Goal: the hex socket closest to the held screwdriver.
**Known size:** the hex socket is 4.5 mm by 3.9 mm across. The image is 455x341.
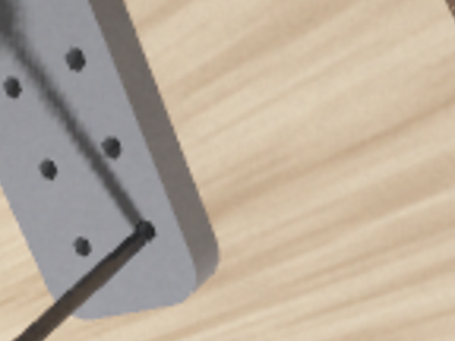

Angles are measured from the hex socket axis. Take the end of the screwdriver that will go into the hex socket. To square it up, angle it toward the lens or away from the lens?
Toward the lens

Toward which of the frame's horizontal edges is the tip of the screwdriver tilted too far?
Toward the top edge

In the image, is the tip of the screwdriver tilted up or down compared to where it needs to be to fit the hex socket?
up

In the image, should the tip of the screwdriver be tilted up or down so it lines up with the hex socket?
down
